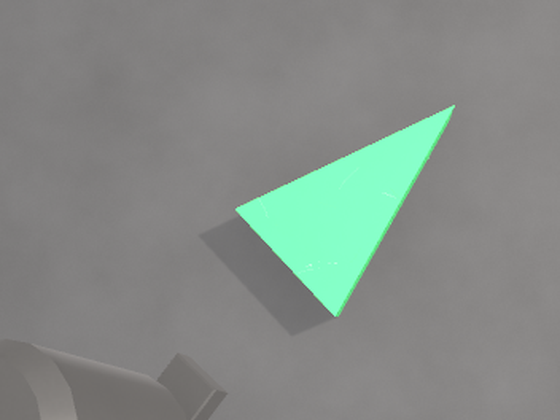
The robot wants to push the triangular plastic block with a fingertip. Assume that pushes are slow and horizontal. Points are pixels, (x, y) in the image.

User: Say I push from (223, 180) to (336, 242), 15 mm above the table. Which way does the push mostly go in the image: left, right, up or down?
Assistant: right

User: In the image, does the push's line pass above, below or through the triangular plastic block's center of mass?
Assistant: Below it

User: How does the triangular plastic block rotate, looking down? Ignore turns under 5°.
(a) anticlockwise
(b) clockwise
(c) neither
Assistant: a
